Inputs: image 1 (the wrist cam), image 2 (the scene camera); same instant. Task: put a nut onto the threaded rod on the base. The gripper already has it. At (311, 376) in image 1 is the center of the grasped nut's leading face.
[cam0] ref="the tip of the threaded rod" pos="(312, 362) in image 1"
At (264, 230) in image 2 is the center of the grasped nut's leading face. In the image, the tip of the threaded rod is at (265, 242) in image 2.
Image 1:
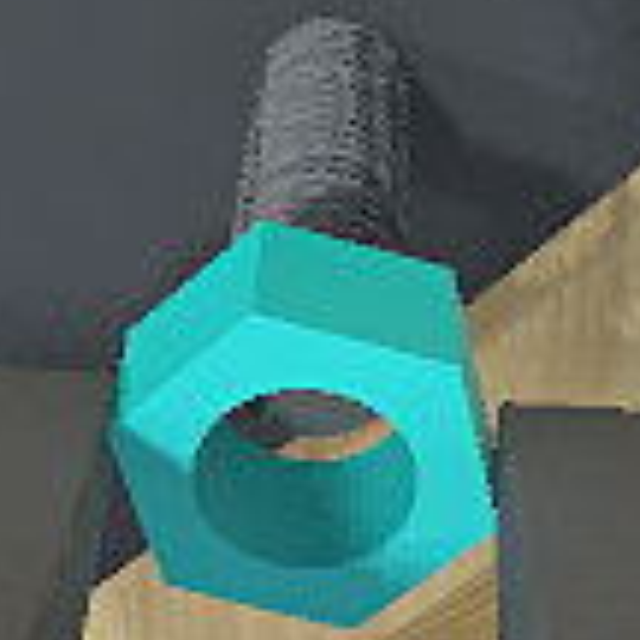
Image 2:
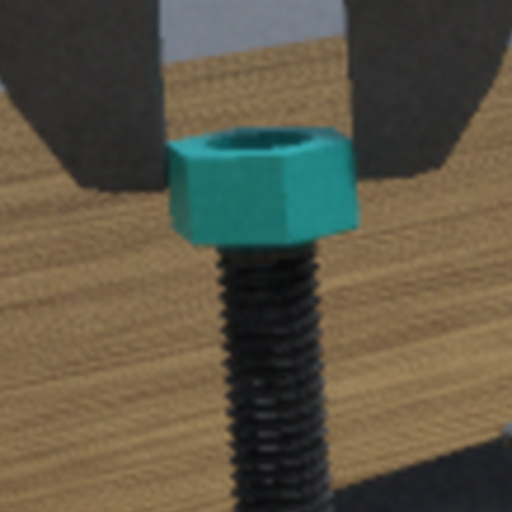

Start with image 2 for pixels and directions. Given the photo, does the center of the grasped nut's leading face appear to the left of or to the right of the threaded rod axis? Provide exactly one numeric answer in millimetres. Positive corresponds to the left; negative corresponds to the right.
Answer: 0.0
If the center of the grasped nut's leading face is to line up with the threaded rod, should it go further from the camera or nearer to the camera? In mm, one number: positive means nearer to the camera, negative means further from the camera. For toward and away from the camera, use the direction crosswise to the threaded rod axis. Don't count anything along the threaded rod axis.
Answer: 0.1
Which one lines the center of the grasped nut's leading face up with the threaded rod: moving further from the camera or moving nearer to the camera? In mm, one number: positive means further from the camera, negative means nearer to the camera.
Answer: -0.1
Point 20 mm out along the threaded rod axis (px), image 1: (292, 635)
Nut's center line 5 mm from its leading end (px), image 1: (307, 436)
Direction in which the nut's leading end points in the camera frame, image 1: [0.05, -0.40, 0.92]
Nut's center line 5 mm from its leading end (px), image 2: (261, 178)
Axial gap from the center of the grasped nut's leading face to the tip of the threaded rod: 1.2 mm
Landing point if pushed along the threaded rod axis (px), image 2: (265, 242)
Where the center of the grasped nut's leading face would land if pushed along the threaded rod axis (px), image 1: (312, 363)
